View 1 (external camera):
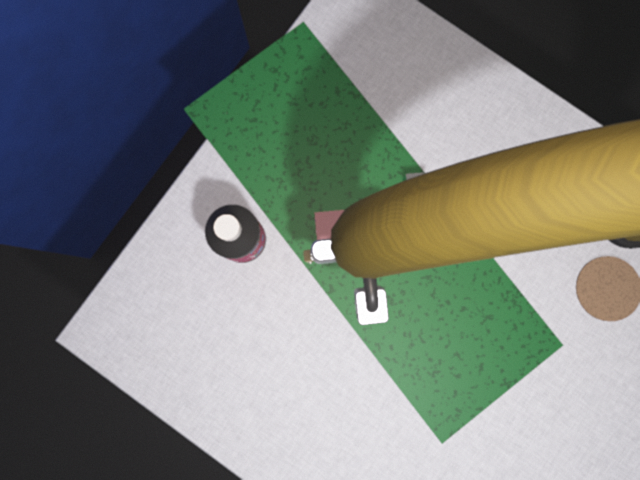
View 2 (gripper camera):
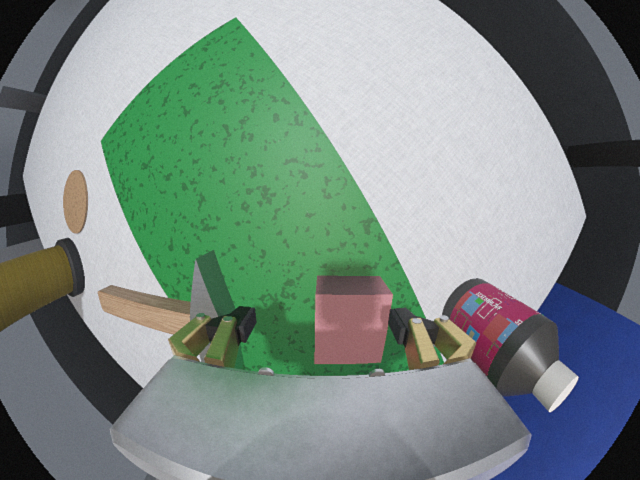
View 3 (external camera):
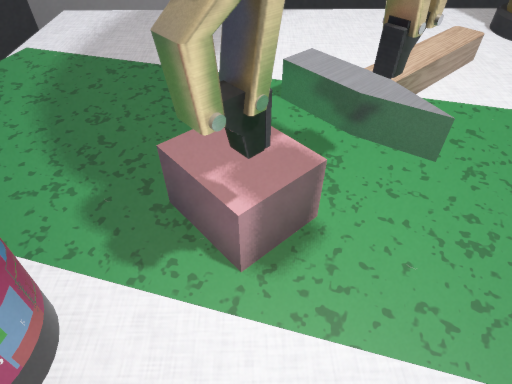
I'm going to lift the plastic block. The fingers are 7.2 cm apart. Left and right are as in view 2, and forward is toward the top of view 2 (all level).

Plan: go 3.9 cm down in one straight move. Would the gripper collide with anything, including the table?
Yes
